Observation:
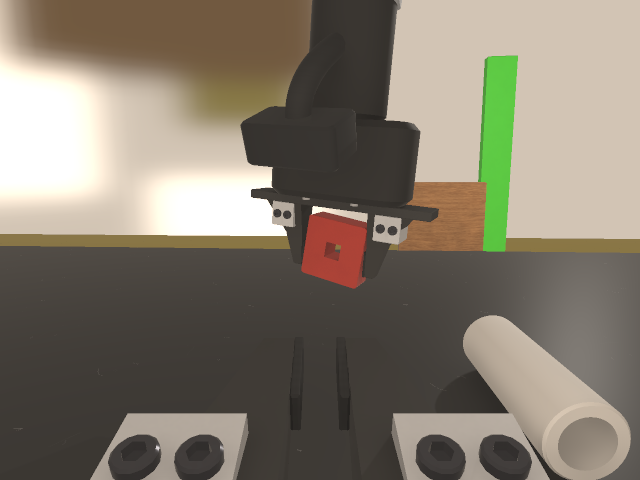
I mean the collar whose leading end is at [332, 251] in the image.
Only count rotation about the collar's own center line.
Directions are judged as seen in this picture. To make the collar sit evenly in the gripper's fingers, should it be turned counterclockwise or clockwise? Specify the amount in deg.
counterclockwise, 6°

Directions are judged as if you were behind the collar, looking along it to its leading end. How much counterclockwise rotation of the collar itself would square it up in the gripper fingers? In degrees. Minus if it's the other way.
-6
